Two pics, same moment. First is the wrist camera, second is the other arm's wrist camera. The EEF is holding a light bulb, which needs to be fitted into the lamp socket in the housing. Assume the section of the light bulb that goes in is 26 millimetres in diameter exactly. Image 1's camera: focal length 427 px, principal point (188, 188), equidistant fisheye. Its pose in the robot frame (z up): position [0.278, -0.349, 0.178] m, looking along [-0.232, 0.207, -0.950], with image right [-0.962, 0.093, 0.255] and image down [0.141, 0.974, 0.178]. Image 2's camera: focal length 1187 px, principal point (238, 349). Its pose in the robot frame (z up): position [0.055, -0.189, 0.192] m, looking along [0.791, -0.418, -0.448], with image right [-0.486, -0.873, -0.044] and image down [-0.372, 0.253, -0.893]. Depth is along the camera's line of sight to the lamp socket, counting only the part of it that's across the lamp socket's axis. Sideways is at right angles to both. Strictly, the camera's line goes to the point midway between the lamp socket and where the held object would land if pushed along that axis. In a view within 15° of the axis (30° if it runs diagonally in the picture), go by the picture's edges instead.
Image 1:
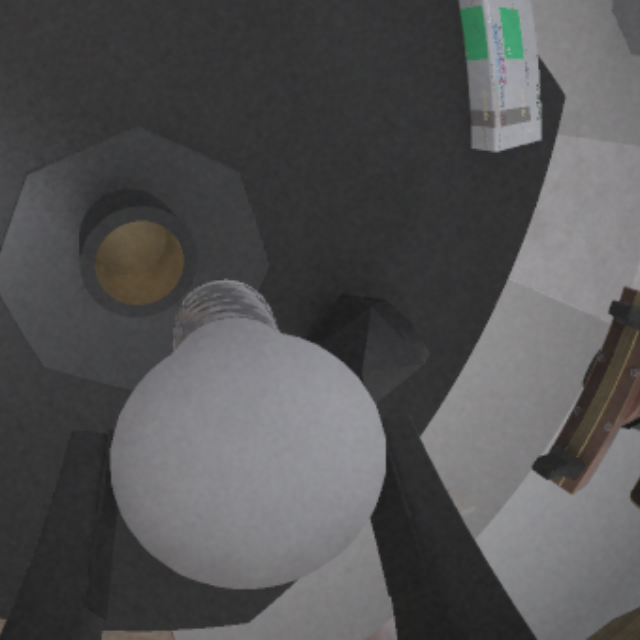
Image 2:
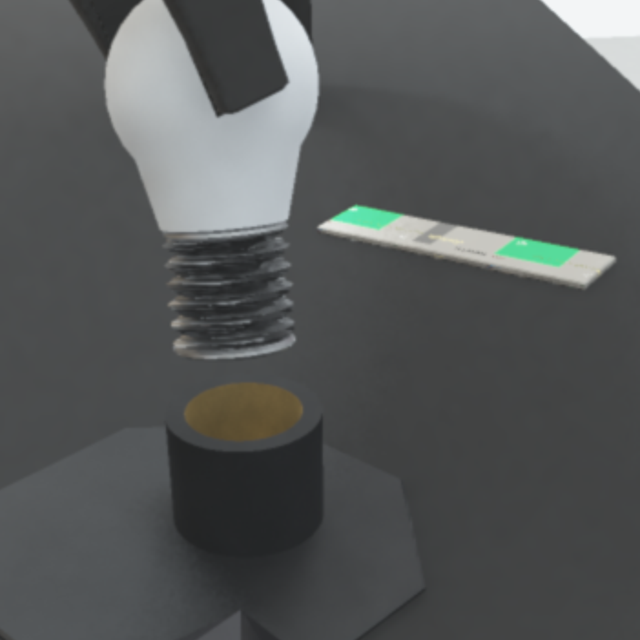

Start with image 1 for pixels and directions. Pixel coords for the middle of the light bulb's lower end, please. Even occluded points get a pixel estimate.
(223, 322)

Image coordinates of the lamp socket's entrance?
(140, 264)

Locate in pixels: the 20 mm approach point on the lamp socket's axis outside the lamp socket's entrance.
(151, 290)

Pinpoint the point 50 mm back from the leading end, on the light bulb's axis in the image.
(245, 446)

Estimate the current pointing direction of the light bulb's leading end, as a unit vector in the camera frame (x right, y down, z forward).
[0.00, -0.12, 0.99]

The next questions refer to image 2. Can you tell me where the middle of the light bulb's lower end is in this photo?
(235, 348)

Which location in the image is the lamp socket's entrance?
(243, 410)

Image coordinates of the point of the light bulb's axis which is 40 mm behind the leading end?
(217, 154)

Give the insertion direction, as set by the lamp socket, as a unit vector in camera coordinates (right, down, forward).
[0.04, 0.89, 0.45]

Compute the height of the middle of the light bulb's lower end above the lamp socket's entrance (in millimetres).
26 mm

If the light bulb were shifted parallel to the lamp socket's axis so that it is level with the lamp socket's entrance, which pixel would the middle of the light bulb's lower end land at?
(240, 455)

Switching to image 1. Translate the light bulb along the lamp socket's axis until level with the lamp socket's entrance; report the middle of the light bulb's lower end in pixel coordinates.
(196, 284)

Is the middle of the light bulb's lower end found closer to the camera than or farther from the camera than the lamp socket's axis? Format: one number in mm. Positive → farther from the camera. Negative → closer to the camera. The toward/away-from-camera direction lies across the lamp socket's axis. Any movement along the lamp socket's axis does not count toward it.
16

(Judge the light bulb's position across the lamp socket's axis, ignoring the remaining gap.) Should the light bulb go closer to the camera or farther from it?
Closer

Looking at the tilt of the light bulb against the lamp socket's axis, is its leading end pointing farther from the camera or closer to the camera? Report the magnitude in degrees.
farther, 10 degrees

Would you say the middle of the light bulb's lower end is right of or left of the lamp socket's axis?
right

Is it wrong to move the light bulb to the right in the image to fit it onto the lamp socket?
Yes
